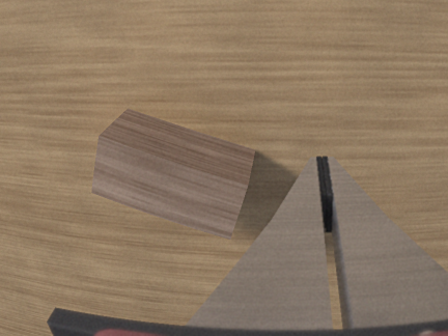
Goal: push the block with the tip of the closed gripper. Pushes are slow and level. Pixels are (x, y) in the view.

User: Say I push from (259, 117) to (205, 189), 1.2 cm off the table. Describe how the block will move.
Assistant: It slides, and turns clockwise by about 45° (seen from above).

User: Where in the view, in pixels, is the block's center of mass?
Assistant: (174, 171)

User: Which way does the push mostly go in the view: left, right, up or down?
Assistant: down
